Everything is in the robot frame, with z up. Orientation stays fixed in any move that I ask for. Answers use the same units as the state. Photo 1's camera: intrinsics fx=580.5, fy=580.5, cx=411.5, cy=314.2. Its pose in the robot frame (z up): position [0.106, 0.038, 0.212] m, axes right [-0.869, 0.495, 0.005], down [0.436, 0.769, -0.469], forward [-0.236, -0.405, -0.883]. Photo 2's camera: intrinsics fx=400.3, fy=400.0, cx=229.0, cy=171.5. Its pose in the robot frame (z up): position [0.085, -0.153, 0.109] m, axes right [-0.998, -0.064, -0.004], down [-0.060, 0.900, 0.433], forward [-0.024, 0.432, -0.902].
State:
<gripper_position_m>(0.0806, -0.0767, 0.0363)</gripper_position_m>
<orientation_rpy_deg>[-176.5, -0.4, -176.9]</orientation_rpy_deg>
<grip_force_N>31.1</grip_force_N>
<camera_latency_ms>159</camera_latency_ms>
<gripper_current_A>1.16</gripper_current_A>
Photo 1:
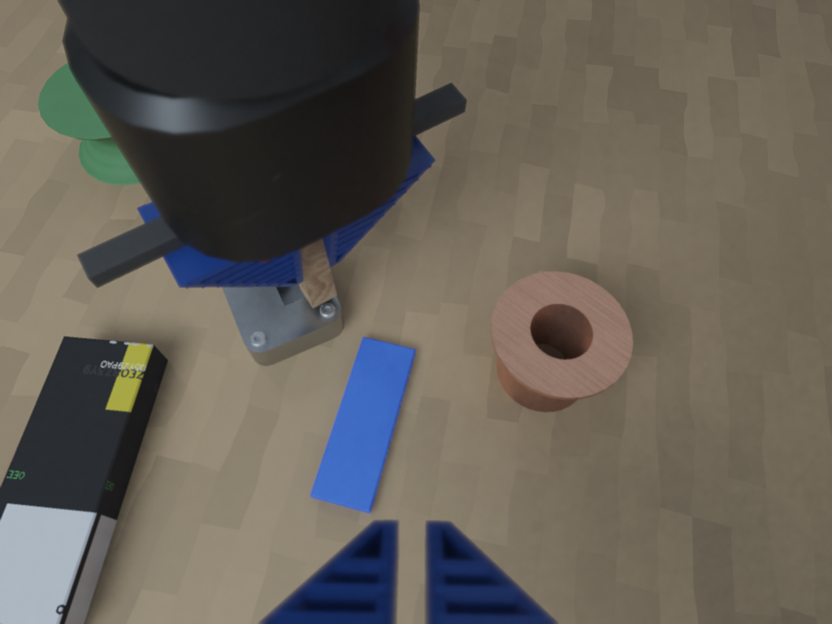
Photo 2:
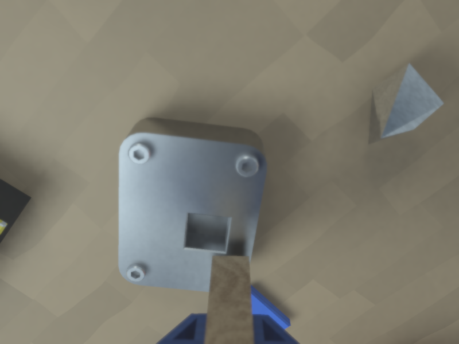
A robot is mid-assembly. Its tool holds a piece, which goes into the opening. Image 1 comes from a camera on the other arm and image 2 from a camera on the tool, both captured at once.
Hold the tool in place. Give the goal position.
(0.0806, -0.0767, 0.0363)
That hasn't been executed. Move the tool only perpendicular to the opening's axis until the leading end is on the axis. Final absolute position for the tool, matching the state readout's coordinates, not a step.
(0.0880, -0.0862, 0.0363)
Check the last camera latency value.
159 ms
